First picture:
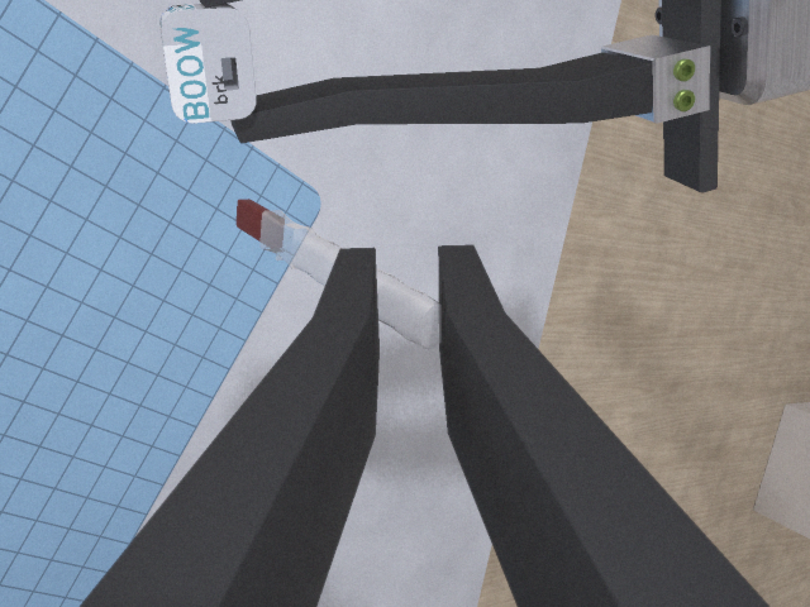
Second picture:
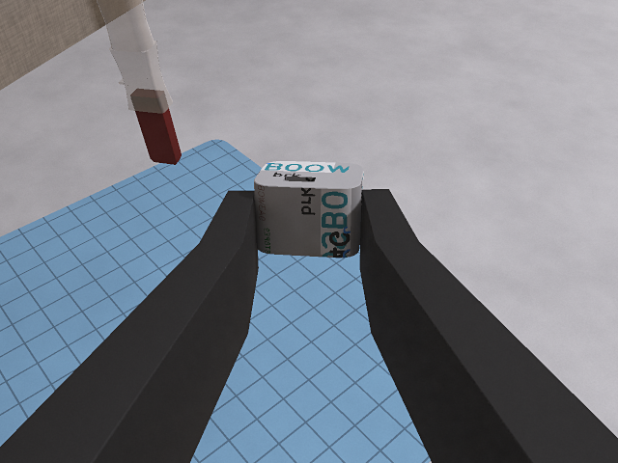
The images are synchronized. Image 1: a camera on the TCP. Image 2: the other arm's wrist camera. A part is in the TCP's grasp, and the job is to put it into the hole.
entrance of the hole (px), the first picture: (230, 74)
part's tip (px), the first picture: (241, 212)
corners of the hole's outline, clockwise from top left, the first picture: (220, 58), (235, 57), (239, 89), (224, 90)
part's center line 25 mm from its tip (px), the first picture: (294, 243)
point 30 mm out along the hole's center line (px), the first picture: (245, 97)
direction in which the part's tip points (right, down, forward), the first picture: [-0.58, -0.35, 0.73]
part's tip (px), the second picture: (166, 160)
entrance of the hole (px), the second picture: (299, 179)
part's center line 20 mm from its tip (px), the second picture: (144, 83)
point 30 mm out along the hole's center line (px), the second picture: (297, 40)
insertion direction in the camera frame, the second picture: [0.01, 0.92, 0.40]
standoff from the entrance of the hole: 3.1 mm
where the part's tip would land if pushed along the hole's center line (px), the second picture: (168, 172)
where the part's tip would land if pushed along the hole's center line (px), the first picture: (240, 208)
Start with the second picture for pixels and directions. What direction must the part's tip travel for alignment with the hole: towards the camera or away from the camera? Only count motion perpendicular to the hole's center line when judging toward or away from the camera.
towards
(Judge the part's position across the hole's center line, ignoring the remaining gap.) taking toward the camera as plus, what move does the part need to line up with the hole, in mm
+9.4 mm
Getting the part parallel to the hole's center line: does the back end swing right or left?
right
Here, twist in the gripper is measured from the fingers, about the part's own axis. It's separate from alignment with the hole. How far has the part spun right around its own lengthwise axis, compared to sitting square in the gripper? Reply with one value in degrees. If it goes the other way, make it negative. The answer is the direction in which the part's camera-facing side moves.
-11
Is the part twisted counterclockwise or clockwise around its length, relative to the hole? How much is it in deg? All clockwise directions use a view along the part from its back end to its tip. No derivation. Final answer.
10° clockwise
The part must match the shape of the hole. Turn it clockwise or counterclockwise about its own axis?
counterclockwise
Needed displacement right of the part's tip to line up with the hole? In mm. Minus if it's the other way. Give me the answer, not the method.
29.8
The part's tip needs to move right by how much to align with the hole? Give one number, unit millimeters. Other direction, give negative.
29.8
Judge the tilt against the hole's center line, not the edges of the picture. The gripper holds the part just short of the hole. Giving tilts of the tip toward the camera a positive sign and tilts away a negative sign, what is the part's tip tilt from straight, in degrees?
-19°
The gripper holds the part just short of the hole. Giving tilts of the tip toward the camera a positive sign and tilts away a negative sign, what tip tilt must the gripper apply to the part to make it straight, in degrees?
+19°
